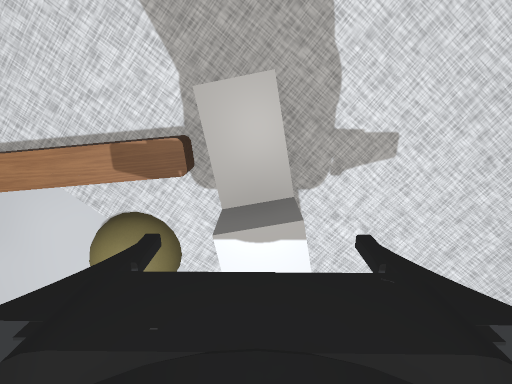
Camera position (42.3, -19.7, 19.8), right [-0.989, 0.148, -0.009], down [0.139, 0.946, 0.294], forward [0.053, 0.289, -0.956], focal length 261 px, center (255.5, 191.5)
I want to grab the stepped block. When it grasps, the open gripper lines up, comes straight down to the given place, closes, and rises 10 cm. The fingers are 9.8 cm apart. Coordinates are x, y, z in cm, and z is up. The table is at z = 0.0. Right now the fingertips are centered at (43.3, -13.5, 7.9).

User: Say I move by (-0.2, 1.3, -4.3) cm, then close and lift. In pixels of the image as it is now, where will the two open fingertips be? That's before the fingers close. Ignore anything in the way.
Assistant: (191, 226) and (336, 227)

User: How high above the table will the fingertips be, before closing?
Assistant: 3.6 cm

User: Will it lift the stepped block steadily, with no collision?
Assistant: Yes.

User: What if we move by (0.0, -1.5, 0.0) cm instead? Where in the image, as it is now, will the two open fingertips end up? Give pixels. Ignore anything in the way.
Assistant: (153, 213) and (353, 214)

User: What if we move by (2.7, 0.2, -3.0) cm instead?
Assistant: (136, 226) and (294, 227)

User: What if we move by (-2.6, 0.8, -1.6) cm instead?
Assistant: (218, 232) and (391, 233)
